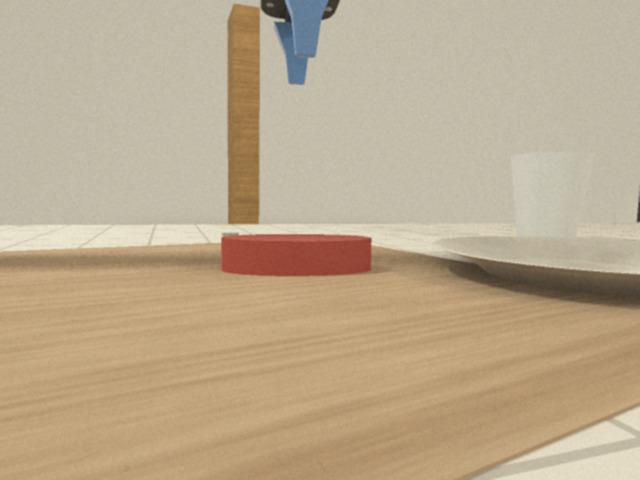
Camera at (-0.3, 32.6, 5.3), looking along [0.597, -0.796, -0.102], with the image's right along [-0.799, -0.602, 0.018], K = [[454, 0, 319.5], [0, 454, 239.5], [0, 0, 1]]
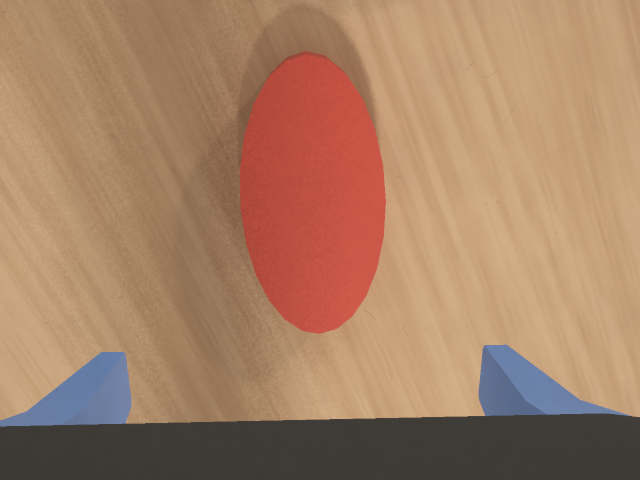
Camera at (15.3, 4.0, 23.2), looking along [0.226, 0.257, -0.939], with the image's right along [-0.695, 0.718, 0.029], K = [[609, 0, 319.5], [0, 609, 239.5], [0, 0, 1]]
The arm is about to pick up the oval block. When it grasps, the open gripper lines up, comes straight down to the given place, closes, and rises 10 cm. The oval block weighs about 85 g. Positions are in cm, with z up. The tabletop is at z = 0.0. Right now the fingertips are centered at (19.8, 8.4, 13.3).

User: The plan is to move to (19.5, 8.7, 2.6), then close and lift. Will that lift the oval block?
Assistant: No.

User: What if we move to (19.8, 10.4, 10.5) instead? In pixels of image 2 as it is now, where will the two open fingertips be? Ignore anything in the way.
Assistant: (226, 362) and (502, 356)
